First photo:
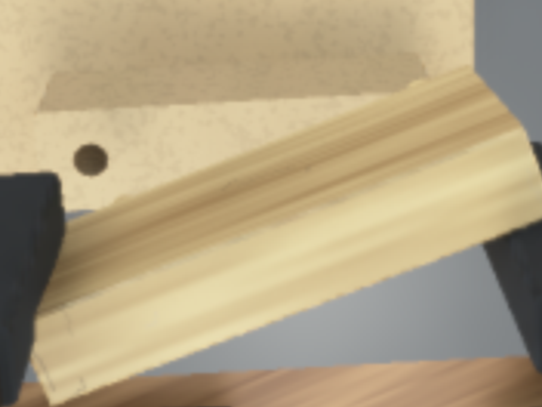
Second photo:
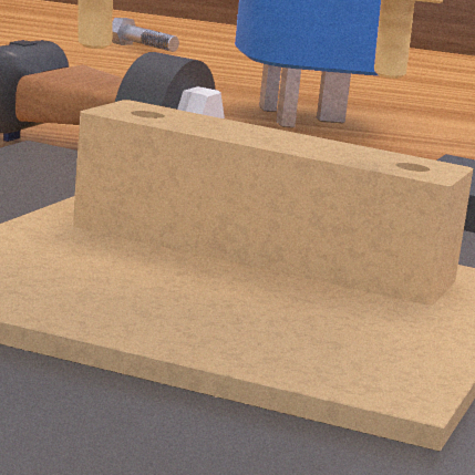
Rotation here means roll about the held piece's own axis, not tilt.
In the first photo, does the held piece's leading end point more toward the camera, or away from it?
Away
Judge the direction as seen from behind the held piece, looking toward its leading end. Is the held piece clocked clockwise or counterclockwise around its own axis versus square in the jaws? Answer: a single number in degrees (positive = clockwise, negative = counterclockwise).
-18
